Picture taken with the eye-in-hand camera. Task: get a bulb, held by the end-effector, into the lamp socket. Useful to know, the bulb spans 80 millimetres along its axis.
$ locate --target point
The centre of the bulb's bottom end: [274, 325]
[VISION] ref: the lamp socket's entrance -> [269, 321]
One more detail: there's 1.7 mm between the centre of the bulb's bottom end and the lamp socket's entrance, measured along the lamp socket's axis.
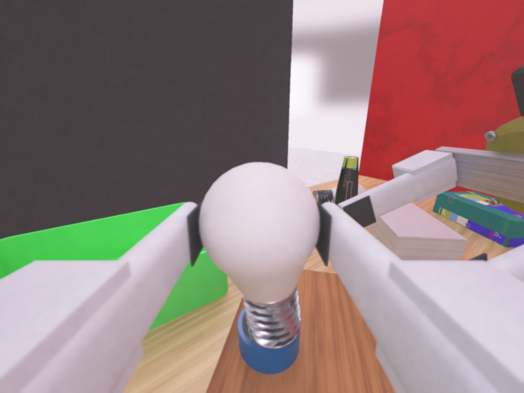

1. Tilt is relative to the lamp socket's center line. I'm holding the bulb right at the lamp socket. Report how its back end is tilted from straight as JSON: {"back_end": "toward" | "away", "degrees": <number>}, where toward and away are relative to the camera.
{"back_end": "away", "degrees": 2}

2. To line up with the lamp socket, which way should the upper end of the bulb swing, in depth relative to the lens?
Toward the lens

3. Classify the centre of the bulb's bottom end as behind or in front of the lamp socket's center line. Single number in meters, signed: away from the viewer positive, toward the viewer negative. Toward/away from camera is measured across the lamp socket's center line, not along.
-0.0033

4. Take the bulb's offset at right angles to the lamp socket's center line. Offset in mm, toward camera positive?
3.3 mm

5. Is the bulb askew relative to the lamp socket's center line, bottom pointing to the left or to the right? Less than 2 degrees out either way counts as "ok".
Right

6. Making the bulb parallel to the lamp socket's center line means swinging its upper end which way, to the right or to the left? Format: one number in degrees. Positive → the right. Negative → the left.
7
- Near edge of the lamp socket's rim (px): [268, 348]
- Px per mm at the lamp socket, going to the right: 2.0
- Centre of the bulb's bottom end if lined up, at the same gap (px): [269, 319]
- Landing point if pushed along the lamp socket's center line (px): [274, 327]
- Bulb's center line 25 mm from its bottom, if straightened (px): [275, 283]
